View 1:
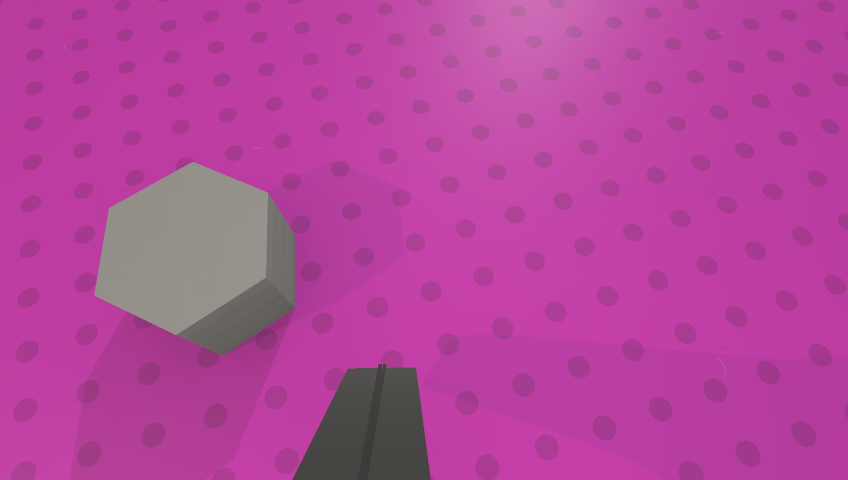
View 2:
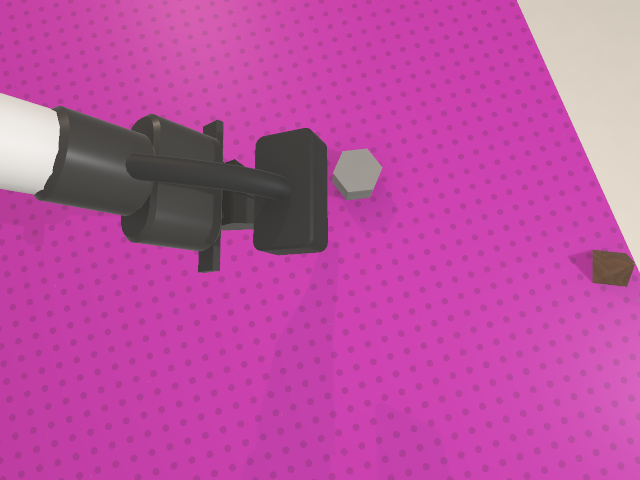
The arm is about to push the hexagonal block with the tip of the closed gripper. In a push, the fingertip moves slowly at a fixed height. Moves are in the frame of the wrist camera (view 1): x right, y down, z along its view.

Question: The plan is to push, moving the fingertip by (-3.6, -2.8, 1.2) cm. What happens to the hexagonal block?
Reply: It slides, and turns counterclockwise by about 10° (seen from above).

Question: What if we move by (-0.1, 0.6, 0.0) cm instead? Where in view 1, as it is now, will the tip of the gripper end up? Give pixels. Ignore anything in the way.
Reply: (381, 412)

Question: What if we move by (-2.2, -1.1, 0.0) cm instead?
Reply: (285, 336)
